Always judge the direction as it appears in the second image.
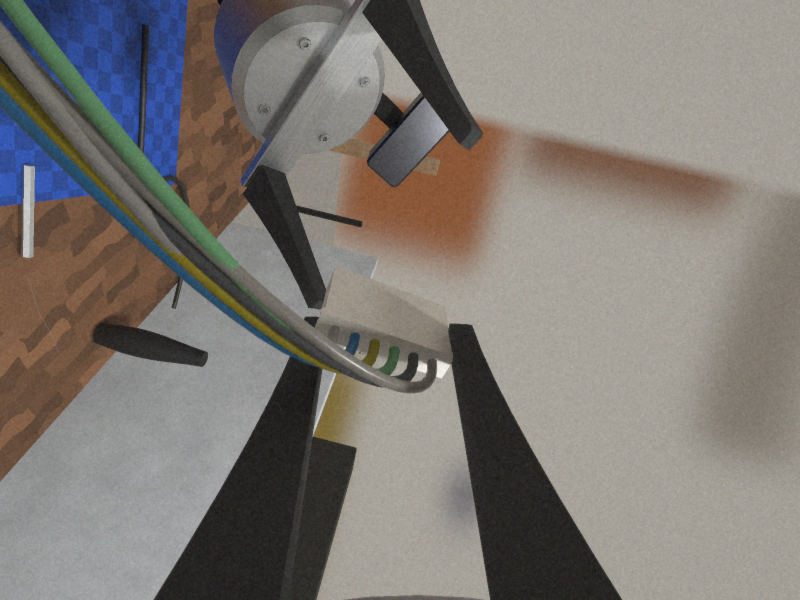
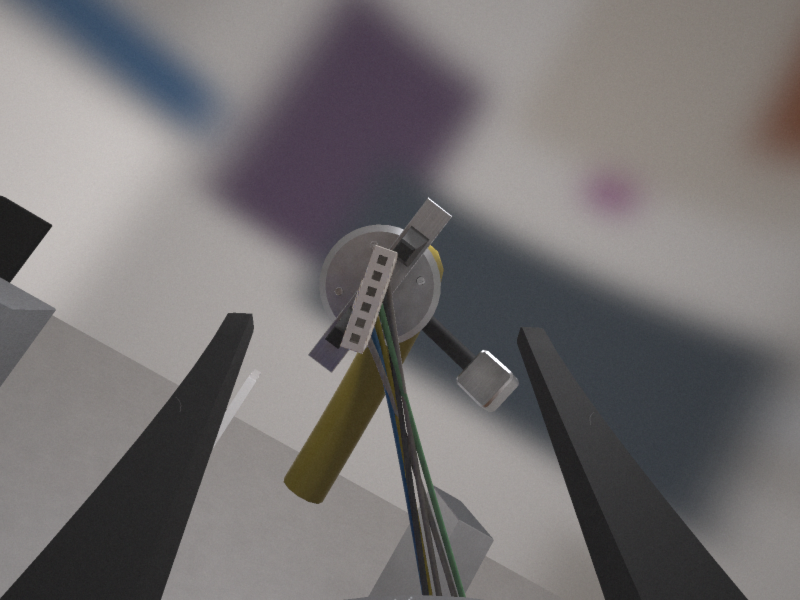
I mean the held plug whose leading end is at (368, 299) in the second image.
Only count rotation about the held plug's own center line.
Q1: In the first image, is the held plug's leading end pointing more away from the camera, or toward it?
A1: away

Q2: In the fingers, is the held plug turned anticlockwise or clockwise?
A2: anticlockwise
